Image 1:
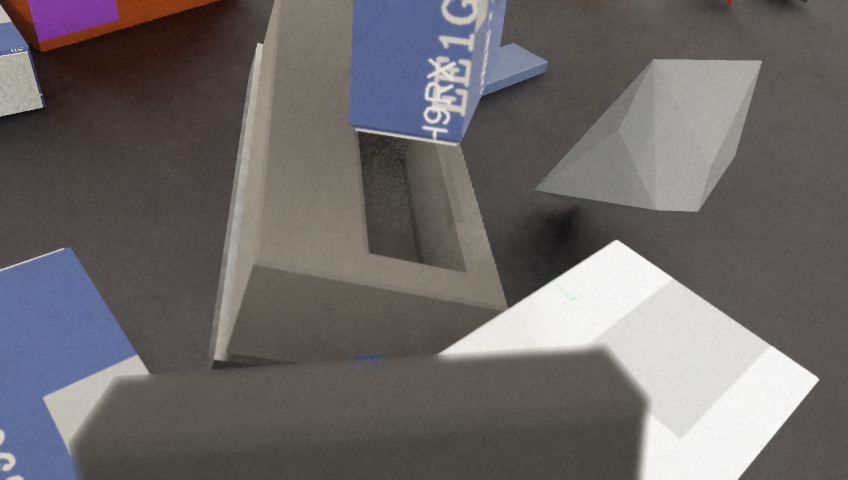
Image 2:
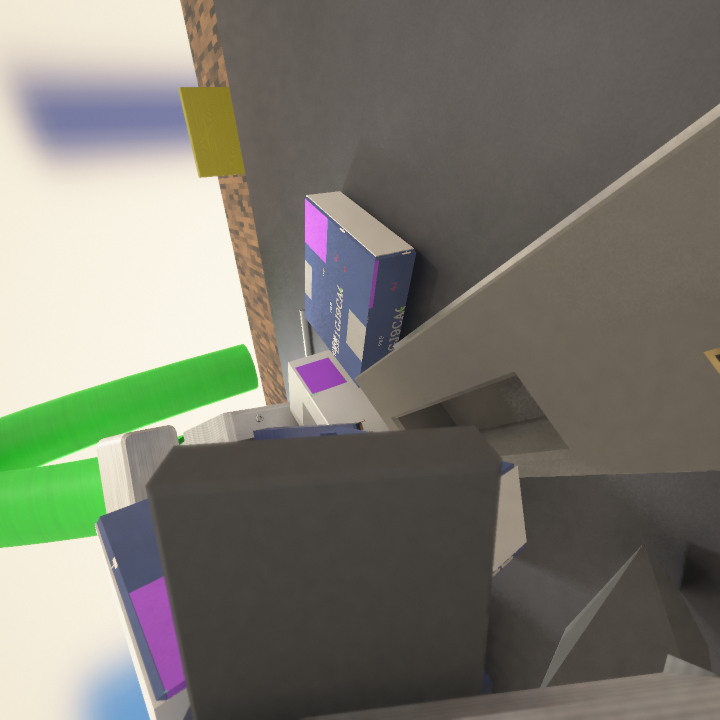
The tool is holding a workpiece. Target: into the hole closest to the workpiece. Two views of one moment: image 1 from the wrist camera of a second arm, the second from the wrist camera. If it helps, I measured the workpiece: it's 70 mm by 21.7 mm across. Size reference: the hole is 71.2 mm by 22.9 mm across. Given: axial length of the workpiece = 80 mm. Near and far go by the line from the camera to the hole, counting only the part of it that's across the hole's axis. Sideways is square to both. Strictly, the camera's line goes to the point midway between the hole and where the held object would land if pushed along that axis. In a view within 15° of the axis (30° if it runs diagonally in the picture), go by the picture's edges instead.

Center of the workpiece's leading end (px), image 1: x=437, y=89
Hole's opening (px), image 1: x=405, y=161
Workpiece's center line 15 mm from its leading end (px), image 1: x=443, y=24
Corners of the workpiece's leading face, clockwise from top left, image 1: x=424, y=52, x=494, y=61, x=455, y=146, x=354, y=131
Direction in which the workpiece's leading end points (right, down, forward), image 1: [-0.08, 0.87, 0.48]
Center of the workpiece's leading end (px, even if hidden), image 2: x=416, y=472
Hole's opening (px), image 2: x=460, y=432
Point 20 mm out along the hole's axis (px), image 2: x=419, y=469
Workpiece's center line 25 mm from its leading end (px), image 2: x=353, y=506
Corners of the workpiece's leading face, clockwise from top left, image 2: x=345, y=427, x=515, y=464, x=524, y=541, x=353, y=477
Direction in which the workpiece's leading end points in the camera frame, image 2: [0.77, -0.20, 0.60]
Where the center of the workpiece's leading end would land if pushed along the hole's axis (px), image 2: x=460, y=432
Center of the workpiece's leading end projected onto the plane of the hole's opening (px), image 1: x=404, y=161
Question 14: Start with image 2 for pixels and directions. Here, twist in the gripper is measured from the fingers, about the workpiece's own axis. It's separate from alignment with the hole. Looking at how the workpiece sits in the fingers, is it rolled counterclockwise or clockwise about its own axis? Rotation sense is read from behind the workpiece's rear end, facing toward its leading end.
Counterclockwise
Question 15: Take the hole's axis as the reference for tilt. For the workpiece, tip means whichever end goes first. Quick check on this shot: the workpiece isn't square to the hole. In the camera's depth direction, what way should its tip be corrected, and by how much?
Toward the camera, 16°
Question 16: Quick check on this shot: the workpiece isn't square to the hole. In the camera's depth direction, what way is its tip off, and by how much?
Away from the camera, 16°
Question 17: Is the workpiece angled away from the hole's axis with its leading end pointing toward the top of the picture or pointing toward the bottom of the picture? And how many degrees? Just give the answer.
11 degrees down
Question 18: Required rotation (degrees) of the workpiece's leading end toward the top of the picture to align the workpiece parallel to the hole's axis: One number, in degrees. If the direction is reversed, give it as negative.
11
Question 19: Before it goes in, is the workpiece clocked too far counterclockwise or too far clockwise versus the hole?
clockwise
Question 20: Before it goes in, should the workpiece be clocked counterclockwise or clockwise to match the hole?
counterclockwise
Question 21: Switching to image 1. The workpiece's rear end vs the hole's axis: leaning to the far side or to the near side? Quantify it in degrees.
7 degrees to the far side
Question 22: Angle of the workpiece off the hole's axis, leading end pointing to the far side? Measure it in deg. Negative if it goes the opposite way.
-7
